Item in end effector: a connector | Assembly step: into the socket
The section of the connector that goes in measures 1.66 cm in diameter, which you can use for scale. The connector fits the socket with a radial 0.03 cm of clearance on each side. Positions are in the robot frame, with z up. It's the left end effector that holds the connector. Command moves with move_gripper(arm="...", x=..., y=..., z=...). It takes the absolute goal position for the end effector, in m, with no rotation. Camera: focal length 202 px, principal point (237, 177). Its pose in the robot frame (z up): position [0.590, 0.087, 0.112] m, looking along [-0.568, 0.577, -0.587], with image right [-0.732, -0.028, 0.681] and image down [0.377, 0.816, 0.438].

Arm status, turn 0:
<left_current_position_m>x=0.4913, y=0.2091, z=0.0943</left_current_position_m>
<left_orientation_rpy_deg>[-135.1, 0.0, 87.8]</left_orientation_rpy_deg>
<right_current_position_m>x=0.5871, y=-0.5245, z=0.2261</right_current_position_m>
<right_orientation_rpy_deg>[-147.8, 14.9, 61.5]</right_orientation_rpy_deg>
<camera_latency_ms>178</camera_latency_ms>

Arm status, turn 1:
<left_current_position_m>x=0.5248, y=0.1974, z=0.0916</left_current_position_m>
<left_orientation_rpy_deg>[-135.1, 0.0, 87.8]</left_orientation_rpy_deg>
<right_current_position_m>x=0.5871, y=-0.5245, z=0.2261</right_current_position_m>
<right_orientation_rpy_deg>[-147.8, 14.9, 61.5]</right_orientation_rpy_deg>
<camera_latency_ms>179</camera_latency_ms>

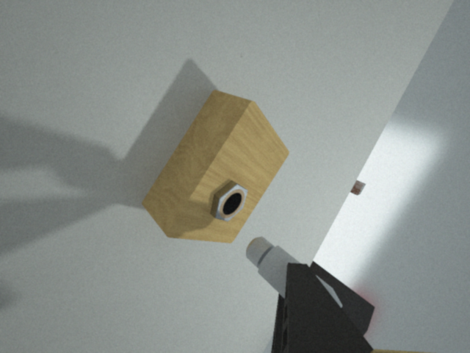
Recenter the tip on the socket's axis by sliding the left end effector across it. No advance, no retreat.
move_gripper(arm="left", x=0.5226, y=0.1784, z=0.0916)
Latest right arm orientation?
[-147.8, 14.9, 61.5]
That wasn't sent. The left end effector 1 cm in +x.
move_gripper(arm="left", x=0.5348, y=0.1974, z=0.0916)
